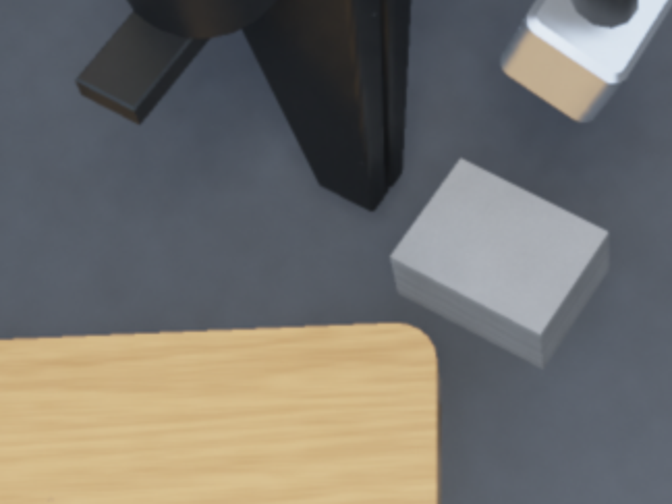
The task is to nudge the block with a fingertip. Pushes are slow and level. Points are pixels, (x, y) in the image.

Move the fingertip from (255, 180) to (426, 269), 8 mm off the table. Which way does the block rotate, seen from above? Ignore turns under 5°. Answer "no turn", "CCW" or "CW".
CCW
